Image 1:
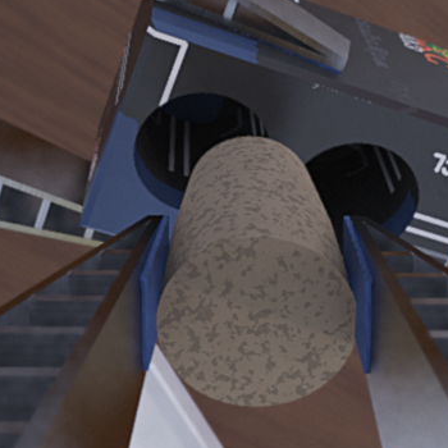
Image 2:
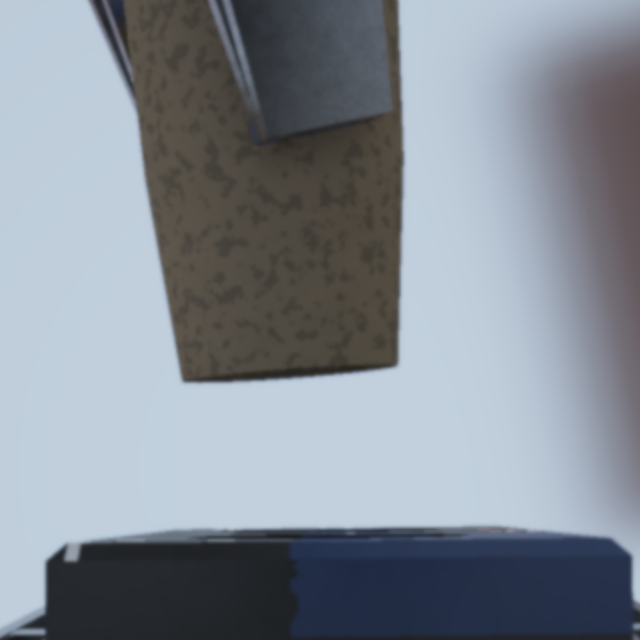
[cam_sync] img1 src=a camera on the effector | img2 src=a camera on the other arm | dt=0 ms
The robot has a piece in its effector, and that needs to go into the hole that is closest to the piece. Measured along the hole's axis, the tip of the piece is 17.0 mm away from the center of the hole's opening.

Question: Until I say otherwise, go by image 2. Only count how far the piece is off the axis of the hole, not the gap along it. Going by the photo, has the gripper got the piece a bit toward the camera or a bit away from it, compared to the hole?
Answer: A bit away from the camera, 7.8 mm.
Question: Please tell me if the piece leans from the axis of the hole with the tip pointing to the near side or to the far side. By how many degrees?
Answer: far side, 3°
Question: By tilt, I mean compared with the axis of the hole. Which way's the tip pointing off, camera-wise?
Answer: Away from the camera.
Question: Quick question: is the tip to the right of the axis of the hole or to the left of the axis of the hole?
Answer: left
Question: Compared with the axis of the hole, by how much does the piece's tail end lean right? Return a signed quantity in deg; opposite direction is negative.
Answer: -4
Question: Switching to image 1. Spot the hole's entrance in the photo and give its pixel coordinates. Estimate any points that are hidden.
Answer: (202, 155)
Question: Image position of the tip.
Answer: (249, 193)
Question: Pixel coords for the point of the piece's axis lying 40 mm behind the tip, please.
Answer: (256, 313)
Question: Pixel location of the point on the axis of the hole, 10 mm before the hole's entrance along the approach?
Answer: (203, 179)
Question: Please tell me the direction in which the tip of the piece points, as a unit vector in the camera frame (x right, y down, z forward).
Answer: [0.01, -0.40, 0.91]
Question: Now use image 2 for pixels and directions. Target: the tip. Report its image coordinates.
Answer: (290, 374)
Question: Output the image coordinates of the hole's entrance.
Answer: (329, 536)
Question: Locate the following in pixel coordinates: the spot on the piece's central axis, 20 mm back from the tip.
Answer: (276, 185)
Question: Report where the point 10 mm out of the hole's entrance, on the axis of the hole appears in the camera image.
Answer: (328, 435)
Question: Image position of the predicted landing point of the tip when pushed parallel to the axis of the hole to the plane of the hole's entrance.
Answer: (291, 534)
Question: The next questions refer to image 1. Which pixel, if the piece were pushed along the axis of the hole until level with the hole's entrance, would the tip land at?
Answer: (244, 150)
